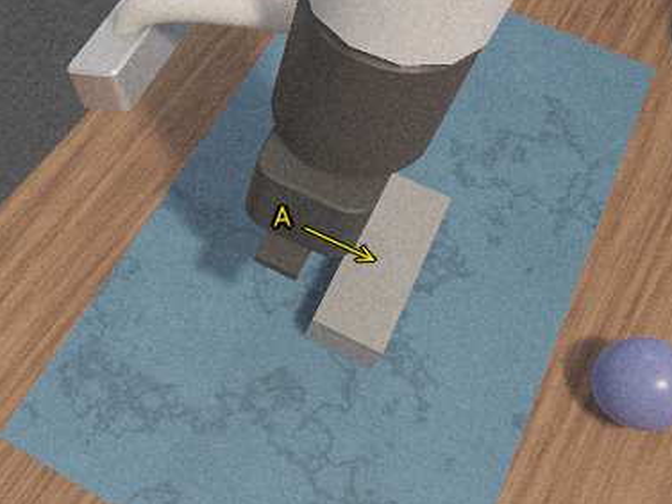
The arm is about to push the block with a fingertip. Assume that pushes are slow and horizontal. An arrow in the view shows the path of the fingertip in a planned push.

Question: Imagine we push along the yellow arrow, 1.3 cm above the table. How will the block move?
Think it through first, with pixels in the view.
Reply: The push goes from (305, 228) to (372, 259).
In the view, it goes mostly right.
The center of mass is at (379, 266).
The push's line passes through the center of mass.
Pushing right, through the center of mass, slides it with almost no turn.
Answer: It slides along with almost no turn.
